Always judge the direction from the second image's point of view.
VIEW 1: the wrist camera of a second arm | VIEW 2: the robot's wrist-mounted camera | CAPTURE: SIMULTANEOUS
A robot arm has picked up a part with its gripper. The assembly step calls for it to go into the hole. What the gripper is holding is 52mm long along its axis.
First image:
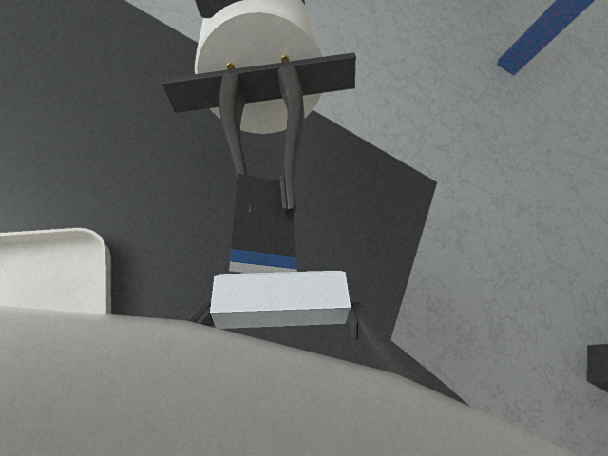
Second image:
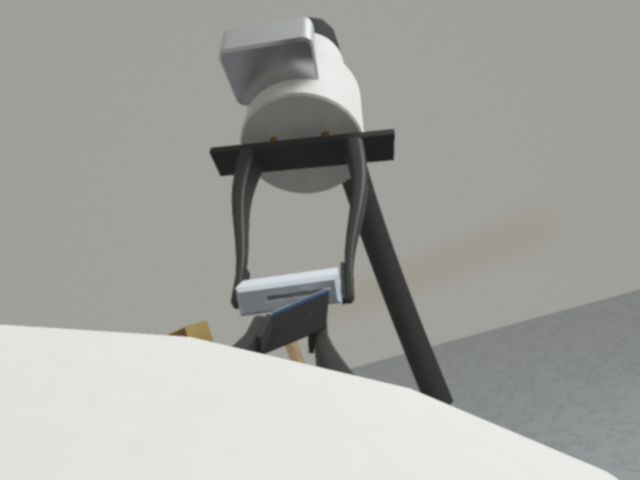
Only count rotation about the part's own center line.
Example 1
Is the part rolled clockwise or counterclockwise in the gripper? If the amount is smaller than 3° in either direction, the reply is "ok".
Counterclockwise
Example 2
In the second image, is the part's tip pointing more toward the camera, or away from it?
Away
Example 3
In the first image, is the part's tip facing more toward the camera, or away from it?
Toward
